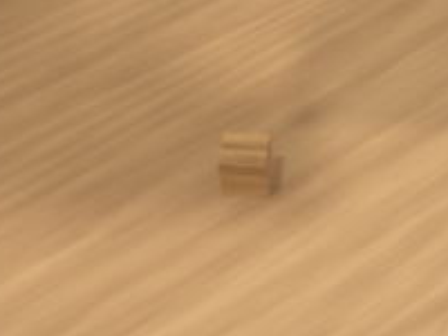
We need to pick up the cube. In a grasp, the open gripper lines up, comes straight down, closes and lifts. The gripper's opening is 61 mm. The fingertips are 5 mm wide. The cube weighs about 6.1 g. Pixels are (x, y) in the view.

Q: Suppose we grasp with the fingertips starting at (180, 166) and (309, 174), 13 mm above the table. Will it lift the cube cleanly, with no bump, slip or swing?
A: Yes
